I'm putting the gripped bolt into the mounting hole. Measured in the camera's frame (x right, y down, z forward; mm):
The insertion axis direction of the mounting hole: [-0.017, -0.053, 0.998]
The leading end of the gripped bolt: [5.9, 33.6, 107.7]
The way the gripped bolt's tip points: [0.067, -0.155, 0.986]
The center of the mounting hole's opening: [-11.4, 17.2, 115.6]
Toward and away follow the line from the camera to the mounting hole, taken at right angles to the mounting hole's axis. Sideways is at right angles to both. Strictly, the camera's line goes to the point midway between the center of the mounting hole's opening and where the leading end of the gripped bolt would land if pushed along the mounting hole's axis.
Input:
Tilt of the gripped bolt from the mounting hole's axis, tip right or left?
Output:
Right
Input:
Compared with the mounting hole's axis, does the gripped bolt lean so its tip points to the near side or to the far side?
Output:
Near side
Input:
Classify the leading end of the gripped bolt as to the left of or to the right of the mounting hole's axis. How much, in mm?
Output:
17.6 mm right
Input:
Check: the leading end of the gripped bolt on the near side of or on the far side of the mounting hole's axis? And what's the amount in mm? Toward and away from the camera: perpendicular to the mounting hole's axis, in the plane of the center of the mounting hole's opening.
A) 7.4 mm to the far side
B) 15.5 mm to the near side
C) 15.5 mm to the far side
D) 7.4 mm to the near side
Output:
C
